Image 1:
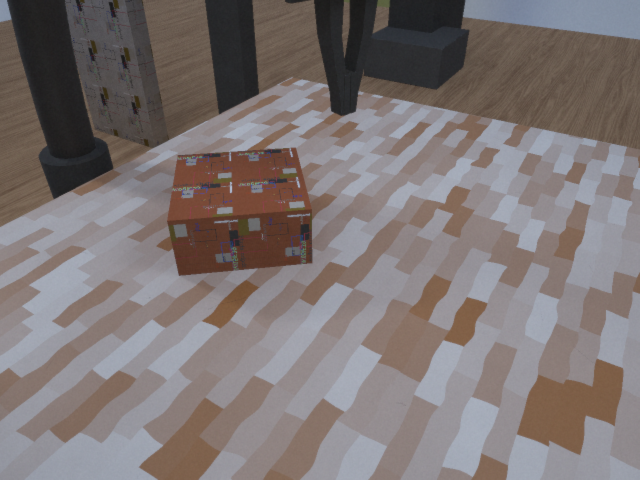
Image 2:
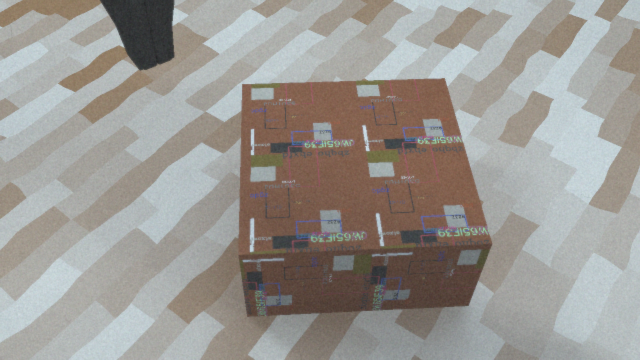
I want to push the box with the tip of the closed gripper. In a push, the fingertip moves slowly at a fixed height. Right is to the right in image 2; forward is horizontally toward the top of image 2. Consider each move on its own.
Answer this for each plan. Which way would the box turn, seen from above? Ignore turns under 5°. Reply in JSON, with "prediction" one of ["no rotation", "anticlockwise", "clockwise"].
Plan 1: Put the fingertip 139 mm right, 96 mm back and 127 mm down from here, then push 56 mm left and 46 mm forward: {"prediction": "clockwise"}
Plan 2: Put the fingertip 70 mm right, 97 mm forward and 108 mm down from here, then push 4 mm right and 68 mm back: {"prediction": "anticlockwise"}
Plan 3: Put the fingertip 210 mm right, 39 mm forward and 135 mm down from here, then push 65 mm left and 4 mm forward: {"prediction": "anticlockwise"}
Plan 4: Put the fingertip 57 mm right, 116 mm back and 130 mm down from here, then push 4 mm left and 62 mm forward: {"prediction": "clockwise"}
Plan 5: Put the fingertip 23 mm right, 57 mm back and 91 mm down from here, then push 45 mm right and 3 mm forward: {"prediction": "anticlockwise"}
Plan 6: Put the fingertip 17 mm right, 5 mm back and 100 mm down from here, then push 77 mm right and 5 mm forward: {"prediction": "no rotation"}
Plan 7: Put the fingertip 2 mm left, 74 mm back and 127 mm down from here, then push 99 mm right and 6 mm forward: {"prediction": "anticlockwise"}
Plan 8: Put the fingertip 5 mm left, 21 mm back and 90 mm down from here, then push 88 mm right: {"prediction": "anticlockwise"}
